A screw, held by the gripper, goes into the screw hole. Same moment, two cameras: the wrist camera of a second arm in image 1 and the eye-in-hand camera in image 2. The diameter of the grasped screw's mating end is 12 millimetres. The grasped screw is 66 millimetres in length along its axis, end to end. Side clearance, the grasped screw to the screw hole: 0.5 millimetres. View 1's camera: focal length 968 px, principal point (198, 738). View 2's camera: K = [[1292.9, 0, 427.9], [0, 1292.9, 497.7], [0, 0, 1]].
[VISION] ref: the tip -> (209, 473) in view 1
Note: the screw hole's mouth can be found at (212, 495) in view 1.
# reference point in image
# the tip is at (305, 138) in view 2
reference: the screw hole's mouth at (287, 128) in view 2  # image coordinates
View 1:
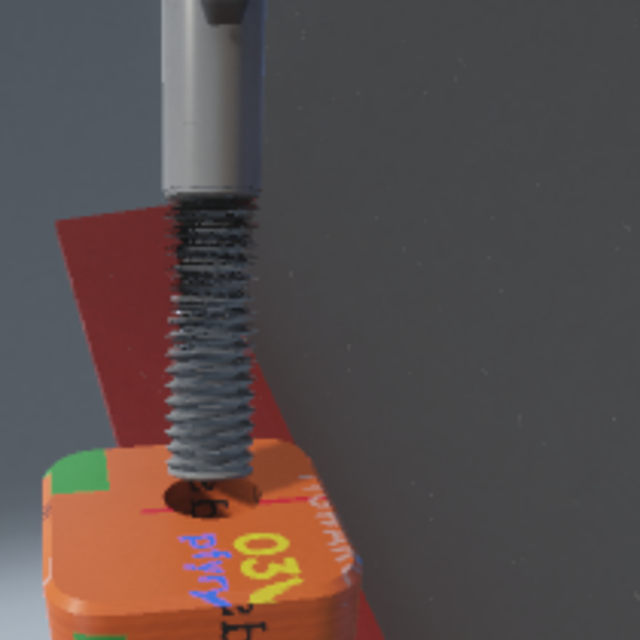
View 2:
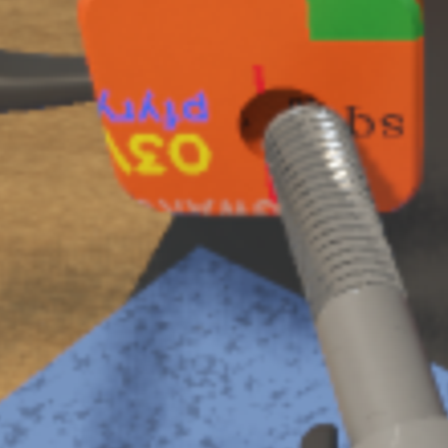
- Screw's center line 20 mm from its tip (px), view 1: (211, 309)
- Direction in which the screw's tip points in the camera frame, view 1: [0.00, 0.90, 0.43]
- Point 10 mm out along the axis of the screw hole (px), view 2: (282, 178)
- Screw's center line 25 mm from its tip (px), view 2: (348, 274)
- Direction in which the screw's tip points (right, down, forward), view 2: [-0.26, -0.81, 0.52]
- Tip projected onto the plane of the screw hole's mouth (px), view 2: (306, 129)
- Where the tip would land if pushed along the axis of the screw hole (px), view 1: (210, 486)

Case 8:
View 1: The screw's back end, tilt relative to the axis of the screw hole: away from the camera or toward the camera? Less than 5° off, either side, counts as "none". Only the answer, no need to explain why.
Away

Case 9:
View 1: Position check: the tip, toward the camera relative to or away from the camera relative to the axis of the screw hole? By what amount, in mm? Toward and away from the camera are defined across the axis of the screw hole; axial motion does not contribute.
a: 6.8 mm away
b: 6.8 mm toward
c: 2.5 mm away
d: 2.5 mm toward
c

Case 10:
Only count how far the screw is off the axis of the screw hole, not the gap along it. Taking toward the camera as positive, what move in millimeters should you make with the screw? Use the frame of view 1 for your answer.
2.5 mm
